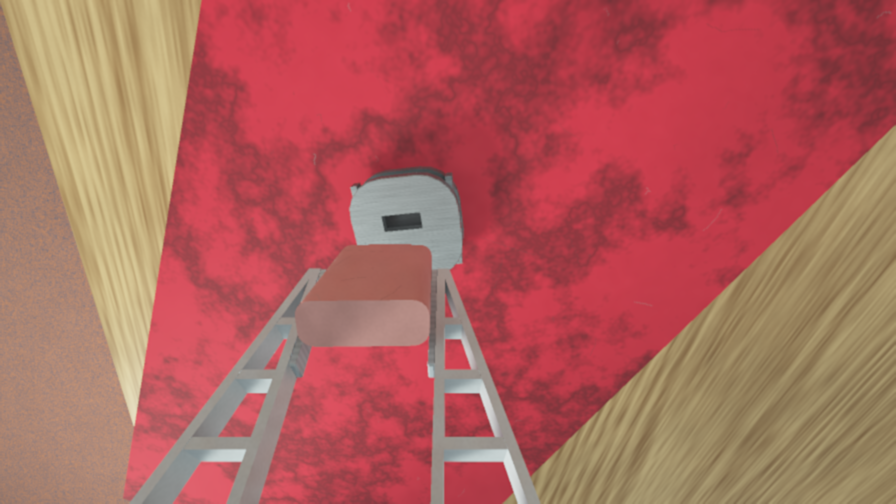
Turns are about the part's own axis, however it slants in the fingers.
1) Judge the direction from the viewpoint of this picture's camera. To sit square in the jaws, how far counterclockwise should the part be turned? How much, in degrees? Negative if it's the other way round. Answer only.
0
